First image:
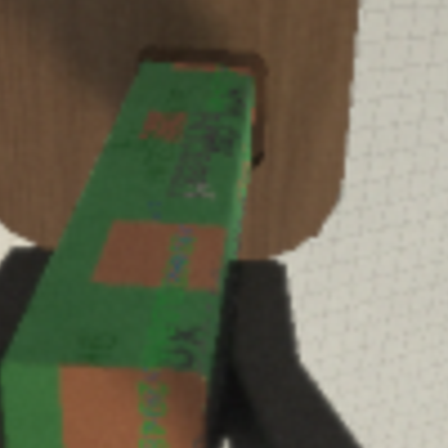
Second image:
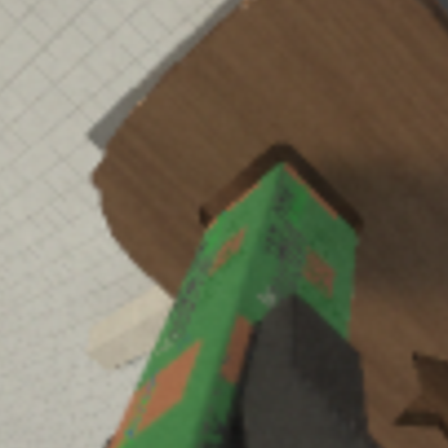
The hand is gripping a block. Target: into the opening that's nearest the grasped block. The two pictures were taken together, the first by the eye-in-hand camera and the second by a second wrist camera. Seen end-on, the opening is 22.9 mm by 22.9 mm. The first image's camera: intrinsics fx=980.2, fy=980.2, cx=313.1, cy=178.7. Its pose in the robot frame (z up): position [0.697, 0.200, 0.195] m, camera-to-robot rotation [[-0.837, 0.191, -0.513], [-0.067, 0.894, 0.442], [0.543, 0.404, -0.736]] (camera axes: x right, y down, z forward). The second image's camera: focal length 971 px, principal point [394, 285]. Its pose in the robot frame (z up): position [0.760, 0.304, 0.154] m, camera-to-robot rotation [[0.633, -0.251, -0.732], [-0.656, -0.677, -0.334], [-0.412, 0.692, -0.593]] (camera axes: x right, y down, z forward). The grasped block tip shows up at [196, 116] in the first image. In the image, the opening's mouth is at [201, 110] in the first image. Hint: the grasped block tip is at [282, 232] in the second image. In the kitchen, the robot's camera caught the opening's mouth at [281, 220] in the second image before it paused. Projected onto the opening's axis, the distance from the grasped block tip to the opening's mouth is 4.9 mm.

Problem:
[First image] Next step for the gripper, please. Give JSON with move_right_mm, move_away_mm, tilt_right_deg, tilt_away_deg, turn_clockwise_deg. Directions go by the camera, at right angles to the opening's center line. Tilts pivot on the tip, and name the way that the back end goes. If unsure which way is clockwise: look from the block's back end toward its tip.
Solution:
{"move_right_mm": 0.5, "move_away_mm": 0.6, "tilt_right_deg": 0, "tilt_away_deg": 0, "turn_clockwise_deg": 0}
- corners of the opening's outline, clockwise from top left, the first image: [136, 44], [268, 53], [263, 171], [138, 164]
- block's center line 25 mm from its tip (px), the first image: [178, 180]
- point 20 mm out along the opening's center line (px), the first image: [188, 157]
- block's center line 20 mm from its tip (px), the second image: [269, 282]
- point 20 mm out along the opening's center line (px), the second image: [268, 267]
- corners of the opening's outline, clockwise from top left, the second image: [191, 215], [283, 135], [370, 226], [279, 299]
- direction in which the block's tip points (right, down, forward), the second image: [0.00, -0.44, 0.90]
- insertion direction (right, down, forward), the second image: [0.00, -0.44, 0.90]
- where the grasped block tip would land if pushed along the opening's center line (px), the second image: [285, 222]
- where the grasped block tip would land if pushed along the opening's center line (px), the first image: [199, 106]
